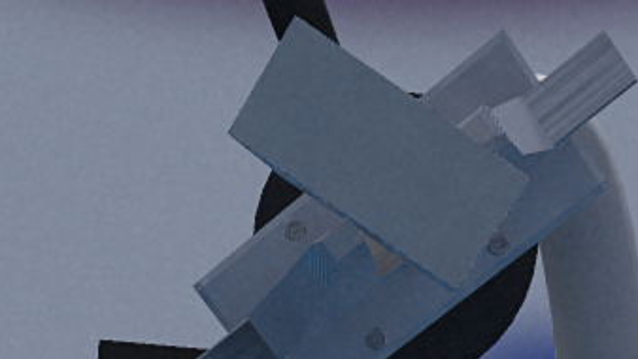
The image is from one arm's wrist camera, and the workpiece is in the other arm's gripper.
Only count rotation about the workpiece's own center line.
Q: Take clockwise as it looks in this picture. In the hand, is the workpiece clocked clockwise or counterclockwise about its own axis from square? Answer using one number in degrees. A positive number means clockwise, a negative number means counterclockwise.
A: -19
